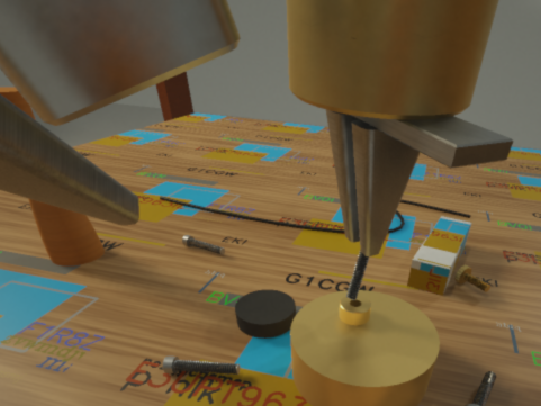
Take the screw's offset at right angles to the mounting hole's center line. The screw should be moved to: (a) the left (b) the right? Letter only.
b

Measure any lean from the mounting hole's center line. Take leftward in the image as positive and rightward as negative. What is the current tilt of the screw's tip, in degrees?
12°

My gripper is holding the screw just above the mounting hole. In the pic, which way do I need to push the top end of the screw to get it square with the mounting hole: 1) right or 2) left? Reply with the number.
2

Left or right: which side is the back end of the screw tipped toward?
Right

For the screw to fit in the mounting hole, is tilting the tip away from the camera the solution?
Yes

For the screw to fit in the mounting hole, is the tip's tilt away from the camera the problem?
No
